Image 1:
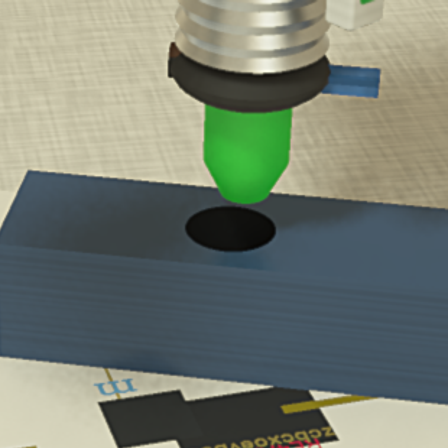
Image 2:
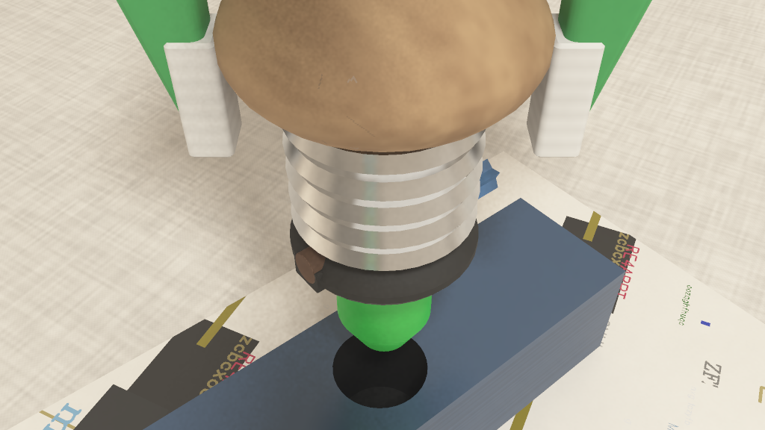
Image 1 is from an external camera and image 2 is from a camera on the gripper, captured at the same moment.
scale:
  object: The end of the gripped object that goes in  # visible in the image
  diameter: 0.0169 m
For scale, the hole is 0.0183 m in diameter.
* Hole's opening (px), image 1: (230, 228)
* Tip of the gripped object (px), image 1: (244, 191)
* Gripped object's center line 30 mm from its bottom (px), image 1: (251, 51)
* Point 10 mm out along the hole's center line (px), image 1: (232, 184)
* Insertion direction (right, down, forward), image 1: [-0.01, 0.83, 0.56]
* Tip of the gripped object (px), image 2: (384, 330)
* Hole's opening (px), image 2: (380, 366)
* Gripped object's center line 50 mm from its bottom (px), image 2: (384, 109)
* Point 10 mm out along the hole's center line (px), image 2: (379, 334)
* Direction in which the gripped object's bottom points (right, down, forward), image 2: [0.00, 0.73, 0.68]
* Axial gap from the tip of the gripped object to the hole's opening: 7.8 mm
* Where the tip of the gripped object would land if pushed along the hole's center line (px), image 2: (384, 355)
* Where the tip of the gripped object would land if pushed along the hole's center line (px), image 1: (242, 225)

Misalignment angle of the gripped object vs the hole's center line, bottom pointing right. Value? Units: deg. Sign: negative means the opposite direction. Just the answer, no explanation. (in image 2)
0

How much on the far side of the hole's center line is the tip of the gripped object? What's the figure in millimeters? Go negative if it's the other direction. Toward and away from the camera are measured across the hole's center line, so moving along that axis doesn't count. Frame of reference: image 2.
2.6

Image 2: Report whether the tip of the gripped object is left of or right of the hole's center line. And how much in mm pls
Right, 0.8 mm

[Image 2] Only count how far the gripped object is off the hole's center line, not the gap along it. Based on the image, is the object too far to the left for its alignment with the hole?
No

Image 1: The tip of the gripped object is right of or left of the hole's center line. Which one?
Right

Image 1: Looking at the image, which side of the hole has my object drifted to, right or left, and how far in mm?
Right, 2.4 mm
